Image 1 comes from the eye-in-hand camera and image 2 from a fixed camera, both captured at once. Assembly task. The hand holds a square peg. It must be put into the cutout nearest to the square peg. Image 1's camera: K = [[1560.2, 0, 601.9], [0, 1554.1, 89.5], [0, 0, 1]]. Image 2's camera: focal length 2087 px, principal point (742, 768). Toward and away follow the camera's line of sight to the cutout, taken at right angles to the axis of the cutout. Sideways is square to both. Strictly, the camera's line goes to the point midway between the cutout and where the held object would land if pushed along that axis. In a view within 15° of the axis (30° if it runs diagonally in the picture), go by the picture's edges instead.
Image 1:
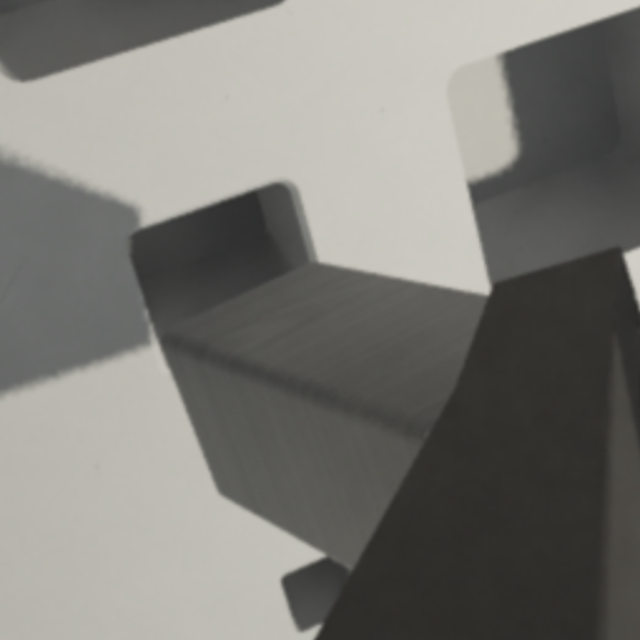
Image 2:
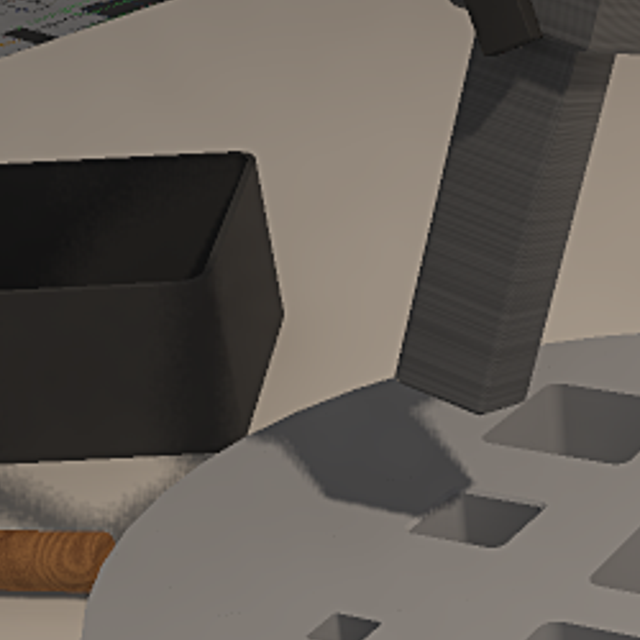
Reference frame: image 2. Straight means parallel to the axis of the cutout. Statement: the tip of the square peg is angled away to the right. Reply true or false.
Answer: false
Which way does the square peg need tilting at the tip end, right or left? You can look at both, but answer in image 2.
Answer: Right
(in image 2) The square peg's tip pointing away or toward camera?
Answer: toward
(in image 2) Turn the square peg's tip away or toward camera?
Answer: away
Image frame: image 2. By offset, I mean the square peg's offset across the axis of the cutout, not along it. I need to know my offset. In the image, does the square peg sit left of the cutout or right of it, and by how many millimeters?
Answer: Left of it, 1.2 mm
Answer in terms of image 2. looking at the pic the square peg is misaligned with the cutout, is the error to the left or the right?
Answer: to the left
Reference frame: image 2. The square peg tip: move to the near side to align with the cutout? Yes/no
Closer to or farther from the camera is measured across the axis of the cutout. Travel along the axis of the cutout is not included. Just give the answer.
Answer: yes
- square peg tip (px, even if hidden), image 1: (270, 376)
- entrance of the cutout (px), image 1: (229, 280)
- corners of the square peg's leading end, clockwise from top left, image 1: (164, 337), (314, 266), (368, 412), (223, 490)
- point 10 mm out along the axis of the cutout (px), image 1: (246, 309)
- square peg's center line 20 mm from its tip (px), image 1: (337, 401)
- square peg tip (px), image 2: (459, 392)
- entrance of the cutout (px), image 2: (476, 516)
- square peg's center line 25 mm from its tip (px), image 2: (486, 284)
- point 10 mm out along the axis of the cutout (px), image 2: (472, 477)
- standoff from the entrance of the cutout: 30.0 mm
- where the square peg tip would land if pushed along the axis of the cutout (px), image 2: (470, 514)
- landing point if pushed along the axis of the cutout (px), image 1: (216, 280)
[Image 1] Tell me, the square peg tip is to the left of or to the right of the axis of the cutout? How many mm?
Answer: 1.6 mm left
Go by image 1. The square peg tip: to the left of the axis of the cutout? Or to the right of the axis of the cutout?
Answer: left
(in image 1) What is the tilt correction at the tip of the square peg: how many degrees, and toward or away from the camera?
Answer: 12° toward the camera
